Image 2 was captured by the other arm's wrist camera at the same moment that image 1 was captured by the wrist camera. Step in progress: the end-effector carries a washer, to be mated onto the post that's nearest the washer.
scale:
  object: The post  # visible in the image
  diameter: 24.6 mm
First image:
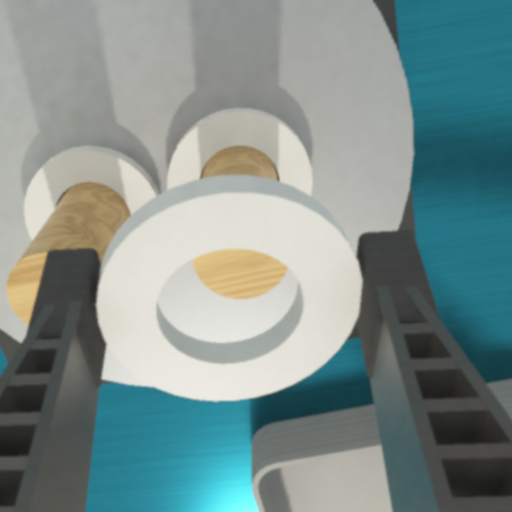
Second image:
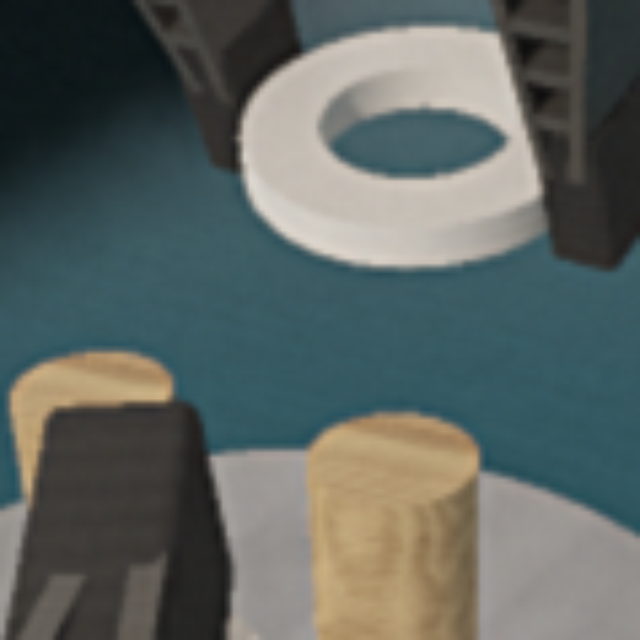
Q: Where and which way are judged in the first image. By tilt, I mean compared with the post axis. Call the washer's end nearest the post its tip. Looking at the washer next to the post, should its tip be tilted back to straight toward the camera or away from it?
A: Its tip should be tilted back away from the camera.

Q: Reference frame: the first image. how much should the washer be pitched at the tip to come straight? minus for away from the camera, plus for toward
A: -10°

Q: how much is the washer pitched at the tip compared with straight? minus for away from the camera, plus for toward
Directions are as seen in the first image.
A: +10°

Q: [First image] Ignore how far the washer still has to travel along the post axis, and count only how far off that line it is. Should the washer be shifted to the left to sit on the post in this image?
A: No

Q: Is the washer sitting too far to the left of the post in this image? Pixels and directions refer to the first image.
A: Yes

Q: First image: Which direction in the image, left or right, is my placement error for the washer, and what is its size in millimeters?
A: Left, 3.0 mm

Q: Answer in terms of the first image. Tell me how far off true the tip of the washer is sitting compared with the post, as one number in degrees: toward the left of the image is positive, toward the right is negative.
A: 6°

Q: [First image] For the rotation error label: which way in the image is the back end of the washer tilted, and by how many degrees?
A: Right, 6°

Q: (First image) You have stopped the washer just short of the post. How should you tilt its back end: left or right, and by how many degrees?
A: Left, 6°

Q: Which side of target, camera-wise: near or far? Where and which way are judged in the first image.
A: Near.

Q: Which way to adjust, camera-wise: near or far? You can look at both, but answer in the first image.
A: Far.
